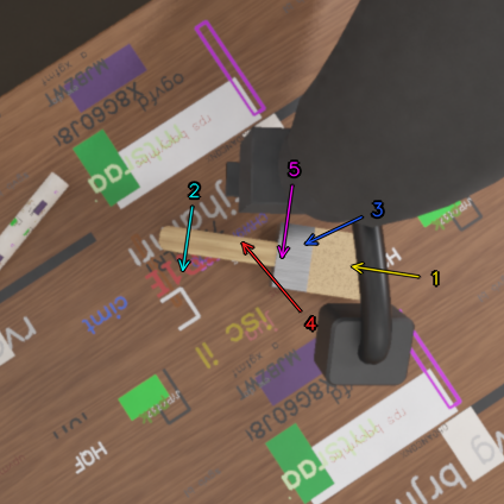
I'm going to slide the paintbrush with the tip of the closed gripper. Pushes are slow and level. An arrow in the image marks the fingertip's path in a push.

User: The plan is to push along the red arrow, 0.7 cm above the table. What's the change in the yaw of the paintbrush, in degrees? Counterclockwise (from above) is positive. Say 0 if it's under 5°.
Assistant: -19
